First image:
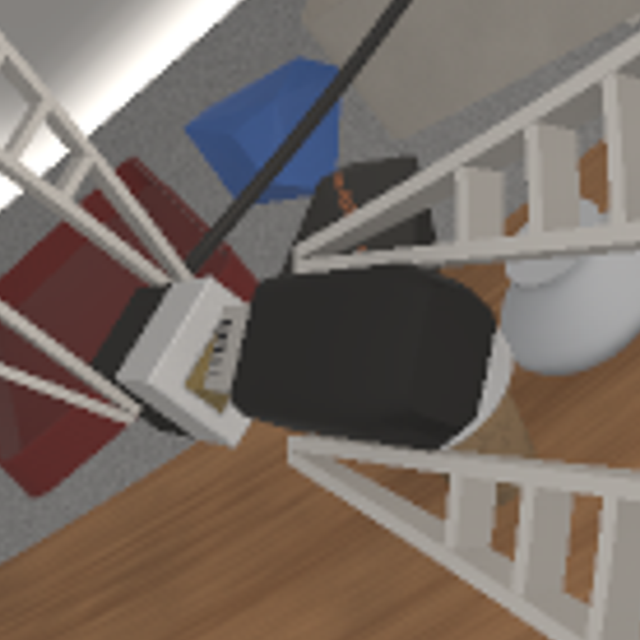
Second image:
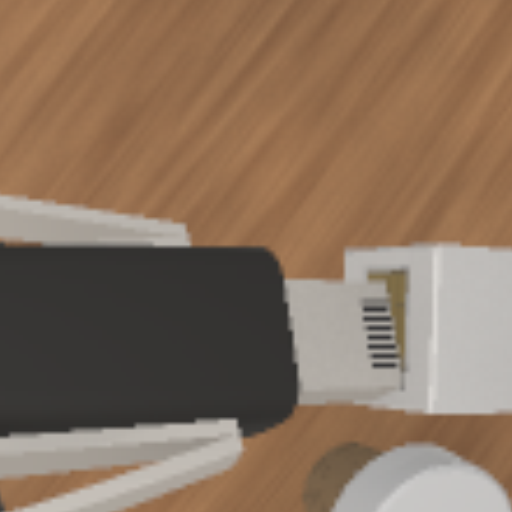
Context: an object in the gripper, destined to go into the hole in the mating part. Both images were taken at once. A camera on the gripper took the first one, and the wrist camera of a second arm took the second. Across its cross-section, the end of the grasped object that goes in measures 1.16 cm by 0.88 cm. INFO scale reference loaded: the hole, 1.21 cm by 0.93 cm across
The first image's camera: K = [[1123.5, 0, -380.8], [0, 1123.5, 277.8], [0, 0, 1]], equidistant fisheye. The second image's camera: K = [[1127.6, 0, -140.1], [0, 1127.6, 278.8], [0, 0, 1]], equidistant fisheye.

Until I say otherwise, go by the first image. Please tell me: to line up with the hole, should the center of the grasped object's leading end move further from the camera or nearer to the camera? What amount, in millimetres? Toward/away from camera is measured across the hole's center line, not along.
Nearer, 0.9 mm

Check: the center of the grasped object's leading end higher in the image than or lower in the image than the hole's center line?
Higher

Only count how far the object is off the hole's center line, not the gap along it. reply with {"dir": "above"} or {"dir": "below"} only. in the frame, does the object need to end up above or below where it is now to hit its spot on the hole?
{"dir": "below"}

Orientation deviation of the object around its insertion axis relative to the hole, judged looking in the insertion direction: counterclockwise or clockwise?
counterclockwise

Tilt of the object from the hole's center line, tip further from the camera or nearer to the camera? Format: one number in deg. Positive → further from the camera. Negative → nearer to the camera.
-4

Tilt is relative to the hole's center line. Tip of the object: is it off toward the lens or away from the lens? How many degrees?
Toward the lens, 4°
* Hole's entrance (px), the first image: (224, 362)
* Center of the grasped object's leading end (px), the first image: (232, 353)
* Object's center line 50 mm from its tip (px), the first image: (448, 357)
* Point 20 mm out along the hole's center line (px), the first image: (284, 365)
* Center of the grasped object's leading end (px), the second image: (380, 341)
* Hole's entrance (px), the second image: (385, 327)
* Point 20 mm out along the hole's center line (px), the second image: (230, 322)
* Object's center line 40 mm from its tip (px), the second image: (31, 347)
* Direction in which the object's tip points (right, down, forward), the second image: [0.99, 0.01, 0.14]
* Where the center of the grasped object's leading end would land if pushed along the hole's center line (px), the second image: (384, 342)
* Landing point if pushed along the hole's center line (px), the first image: (230, 353)

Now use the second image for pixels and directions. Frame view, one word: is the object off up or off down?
down

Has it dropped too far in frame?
Yes
